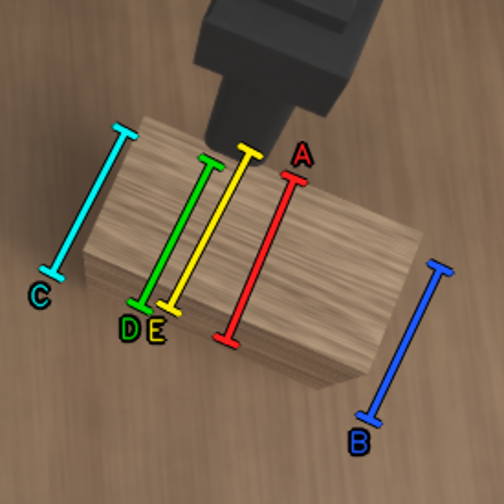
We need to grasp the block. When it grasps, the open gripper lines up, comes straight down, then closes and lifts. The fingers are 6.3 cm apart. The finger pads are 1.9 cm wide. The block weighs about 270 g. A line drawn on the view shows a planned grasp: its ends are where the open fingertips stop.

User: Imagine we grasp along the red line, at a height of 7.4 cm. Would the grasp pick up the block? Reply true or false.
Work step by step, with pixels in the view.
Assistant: Open fingertips: (226, 340) and (294, 178)
Way in: clear.
The fingers overlap it by 0.7 cm from their tips.
Width at the pads: 5.2 cm
Once gripped, the pads press on it head-on.
Weight: about 270 g
Center of mass: (237, 264), 0.5 cm horizontally from the middle of where it's gripped
The pads can hold that.
Answer: true
